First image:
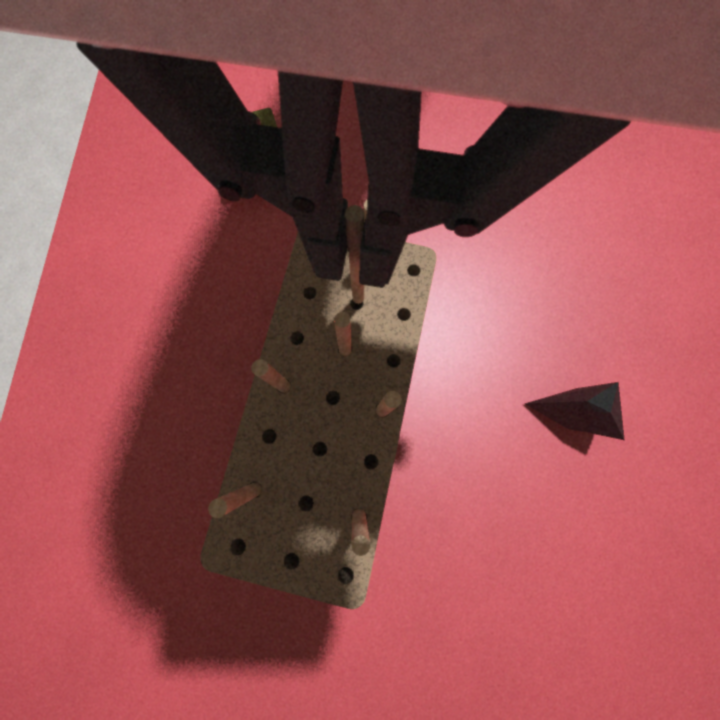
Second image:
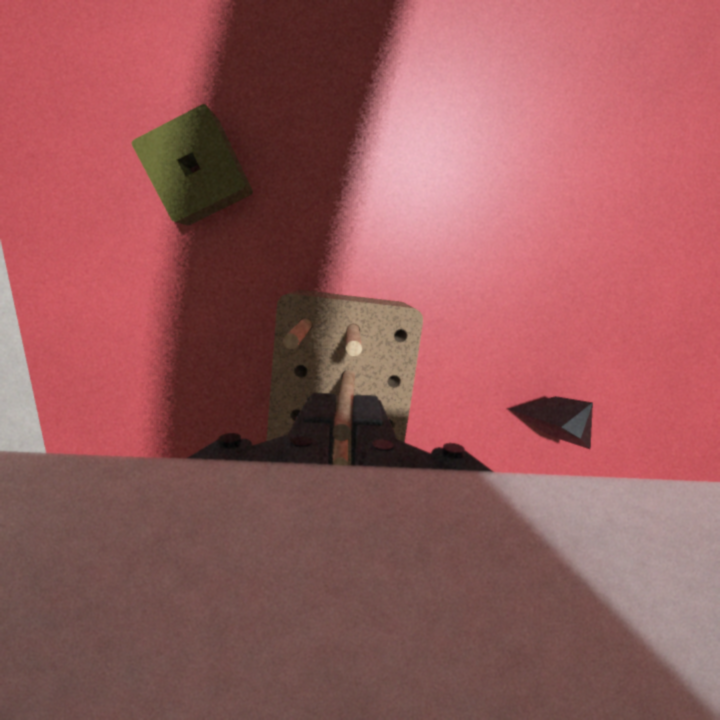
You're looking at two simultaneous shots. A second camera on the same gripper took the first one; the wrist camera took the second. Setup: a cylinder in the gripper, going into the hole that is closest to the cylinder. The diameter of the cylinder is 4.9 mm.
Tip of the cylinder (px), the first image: [358, 297]
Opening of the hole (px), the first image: [356, 303]
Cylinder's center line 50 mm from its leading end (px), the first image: [355, 229]
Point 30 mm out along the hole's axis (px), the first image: [357, 271]
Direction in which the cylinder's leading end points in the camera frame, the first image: [0.03, 0.23, 0.97]
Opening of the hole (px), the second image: [347, 376]
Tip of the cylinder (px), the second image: [349, 375]
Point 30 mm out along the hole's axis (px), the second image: [347, 399]
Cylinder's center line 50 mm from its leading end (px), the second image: [343, 421]
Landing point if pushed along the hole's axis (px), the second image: [349, 373]
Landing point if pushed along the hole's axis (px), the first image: [358, 300]
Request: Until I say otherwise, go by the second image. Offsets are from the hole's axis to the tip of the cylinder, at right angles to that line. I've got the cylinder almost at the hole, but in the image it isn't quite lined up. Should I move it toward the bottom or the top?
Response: bottom
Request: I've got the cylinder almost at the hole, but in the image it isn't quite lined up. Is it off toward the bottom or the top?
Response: top
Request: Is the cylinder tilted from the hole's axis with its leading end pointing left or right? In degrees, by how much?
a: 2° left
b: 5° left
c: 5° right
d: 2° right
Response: d
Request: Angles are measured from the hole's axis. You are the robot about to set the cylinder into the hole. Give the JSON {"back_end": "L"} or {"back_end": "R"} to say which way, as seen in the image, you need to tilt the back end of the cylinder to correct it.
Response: {"back_end": "R"}
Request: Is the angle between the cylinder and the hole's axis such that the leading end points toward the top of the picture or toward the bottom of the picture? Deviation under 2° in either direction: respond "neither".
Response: neither
